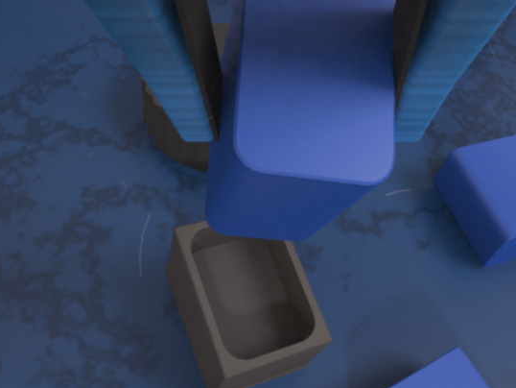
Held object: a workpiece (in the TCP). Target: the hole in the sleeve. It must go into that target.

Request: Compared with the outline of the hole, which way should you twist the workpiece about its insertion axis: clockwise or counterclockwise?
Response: Twist it counterclockwise.
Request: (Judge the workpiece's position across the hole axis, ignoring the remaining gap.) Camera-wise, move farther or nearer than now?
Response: Nearer
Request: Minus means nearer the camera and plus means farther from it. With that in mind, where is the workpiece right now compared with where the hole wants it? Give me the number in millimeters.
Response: +6.1 mm
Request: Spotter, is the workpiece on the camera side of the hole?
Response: No
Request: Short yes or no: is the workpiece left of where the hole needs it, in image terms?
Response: Yes
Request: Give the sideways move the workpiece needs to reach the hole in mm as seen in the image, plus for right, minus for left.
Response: +8.5 mm
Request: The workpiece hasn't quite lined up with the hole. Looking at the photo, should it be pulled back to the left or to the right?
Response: It should be pulled back to the right.
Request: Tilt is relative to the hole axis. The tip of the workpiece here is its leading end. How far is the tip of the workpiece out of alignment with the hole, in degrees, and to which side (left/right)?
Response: 5 degrees, left
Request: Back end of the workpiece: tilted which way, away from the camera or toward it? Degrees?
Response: Toward the camera, 12°
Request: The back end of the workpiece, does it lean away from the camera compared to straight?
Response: No
